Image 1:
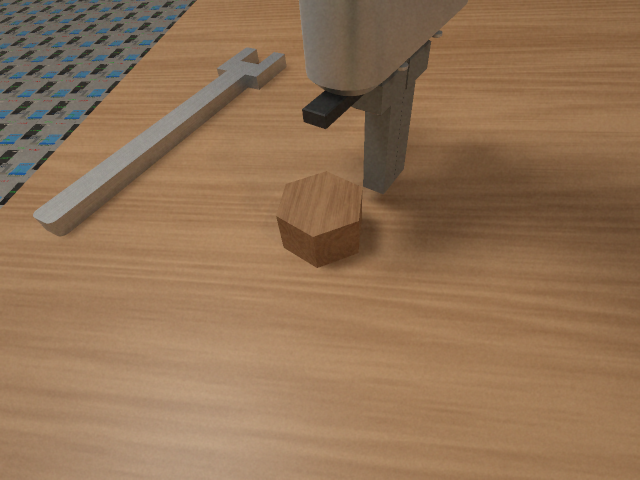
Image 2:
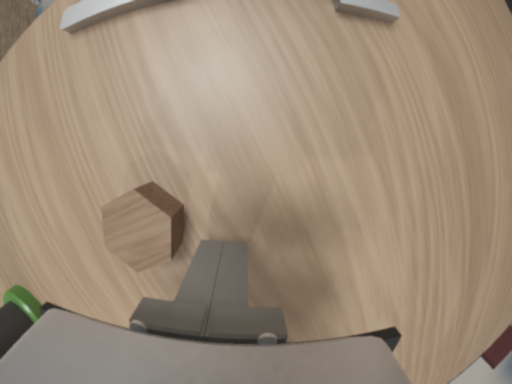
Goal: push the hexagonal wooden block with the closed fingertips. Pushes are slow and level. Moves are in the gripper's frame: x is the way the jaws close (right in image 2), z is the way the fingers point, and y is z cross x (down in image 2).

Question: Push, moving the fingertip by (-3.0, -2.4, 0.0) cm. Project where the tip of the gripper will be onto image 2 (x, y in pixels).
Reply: (170, 208)

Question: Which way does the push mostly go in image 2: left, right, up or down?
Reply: left

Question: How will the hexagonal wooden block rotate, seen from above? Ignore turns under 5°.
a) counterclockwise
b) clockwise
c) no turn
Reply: a
